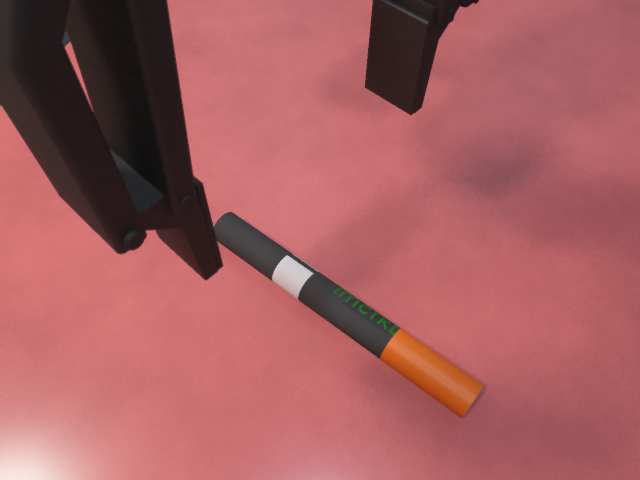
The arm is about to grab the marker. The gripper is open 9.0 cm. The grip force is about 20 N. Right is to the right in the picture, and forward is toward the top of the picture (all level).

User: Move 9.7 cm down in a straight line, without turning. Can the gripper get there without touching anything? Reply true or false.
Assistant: false
